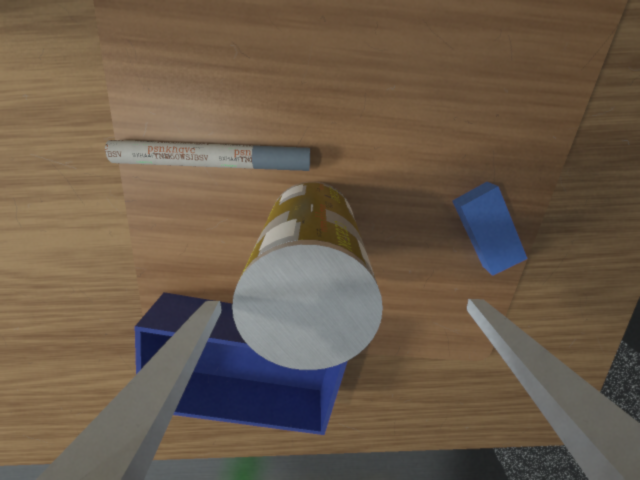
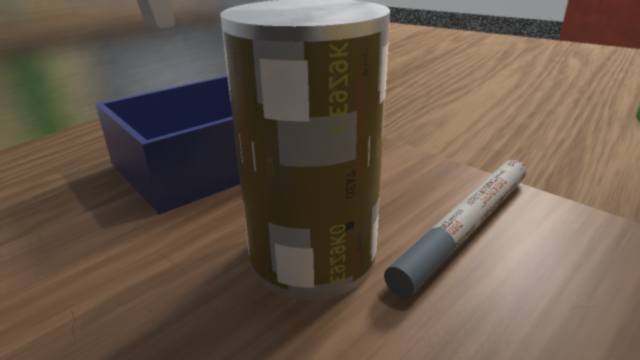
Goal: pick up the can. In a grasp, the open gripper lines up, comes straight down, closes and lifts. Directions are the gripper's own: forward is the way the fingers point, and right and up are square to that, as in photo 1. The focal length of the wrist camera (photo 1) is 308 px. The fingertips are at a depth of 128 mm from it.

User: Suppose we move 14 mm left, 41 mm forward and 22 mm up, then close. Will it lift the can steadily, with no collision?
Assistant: No.

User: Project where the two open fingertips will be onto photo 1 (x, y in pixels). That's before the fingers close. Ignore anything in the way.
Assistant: [211, 223] and [412, 222]

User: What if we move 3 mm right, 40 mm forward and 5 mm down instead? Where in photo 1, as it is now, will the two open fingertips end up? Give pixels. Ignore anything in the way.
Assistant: [248, 270] and [438, 269]

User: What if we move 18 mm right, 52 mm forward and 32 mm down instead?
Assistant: [282, 299] and [449, 298]

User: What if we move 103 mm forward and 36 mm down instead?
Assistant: [265, 267] and [399, 266]

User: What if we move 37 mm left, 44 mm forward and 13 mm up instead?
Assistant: [171, 237] and [365, 236]

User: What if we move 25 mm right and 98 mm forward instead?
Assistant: [295, 225] and [440, 224]

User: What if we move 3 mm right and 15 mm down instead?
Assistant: [231, 334] and [468, 332]

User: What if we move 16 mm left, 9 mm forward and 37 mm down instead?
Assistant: [203, 359] and [414, 357]

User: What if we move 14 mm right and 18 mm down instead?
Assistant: [257, 339] and [491, 338]
